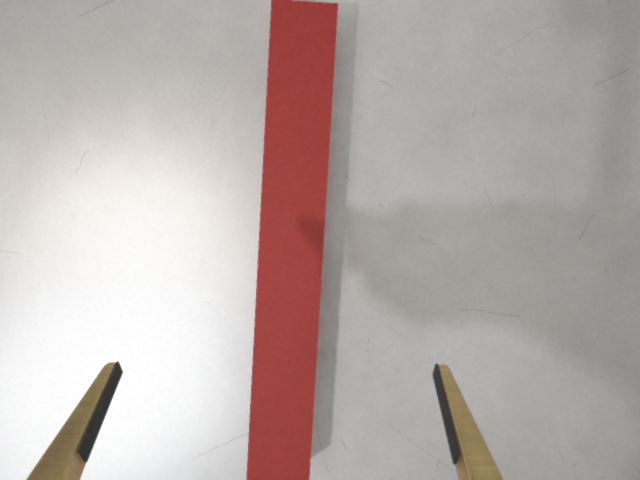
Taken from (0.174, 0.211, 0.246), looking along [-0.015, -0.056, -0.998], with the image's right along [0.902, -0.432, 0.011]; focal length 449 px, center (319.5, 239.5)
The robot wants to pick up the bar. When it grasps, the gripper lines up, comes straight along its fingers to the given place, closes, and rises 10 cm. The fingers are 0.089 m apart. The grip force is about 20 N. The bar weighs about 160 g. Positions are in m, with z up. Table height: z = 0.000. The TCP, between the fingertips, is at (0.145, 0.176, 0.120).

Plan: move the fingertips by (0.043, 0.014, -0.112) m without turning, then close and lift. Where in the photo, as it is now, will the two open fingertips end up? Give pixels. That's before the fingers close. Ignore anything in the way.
(272, 237) and (440, 239)

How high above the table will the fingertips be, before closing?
0.008 m

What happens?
A finger hits the bar on the way in.

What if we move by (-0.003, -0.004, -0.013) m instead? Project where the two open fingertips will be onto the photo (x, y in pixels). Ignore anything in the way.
(134, 367) and (418, 369)

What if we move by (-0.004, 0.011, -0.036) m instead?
(141, 310) and (386, 313)

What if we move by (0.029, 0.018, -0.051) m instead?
(223, 251) and (447, 253)

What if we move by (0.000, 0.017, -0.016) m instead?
(118, 302) and (398, 304)

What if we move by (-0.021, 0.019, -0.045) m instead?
(100, 306) and (332, 309)

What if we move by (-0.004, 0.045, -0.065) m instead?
(129, 224) and (339, 226)

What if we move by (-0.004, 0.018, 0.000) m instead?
(80, 314) and (395, 317)
